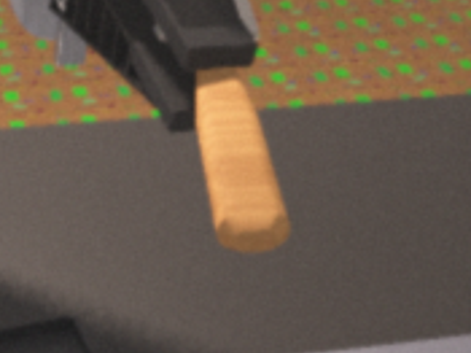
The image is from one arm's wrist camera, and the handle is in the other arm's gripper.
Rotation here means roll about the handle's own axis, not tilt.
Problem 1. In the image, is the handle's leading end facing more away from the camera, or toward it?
Toward
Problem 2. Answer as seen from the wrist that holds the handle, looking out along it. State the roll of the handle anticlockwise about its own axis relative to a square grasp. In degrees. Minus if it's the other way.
-11.5
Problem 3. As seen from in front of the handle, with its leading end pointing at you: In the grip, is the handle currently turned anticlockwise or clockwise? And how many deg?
Anticlockwise, 11.5 degrees
